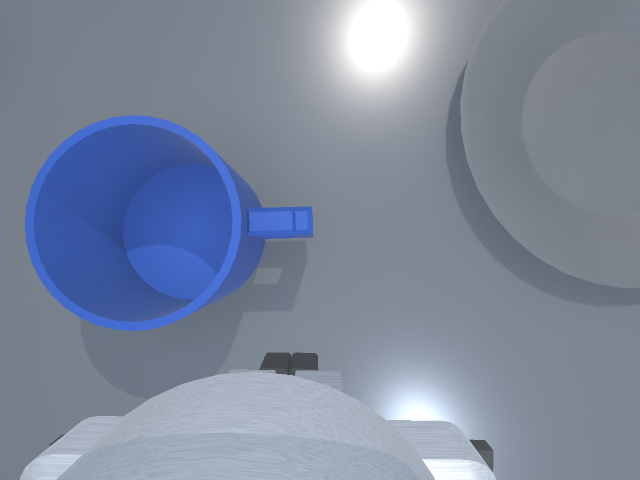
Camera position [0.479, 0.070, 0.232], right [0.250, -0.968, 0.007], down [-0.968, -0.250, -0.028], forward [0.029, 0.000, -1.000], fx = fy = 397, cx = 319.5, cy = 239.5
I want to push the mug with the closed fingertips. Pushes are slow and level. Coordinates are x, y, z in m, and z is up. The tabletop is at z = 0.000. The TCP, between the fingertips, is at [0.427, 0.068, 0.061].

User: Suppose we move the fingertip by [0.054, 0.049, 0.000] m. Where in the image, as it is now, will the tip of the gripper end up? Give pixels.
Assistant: [211, 219]

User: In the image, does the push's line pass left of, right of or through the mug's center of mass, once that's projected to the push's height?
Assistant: Right of it

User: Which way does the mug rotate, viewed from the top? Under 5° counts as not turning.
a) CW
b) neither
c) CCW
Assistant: c

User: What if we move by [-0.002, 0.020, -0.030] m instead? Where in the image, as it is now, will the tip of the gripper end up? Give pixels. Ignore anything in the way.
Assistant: [254, 346]

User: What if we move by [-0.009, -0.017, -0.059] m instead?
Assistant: [322, 363]
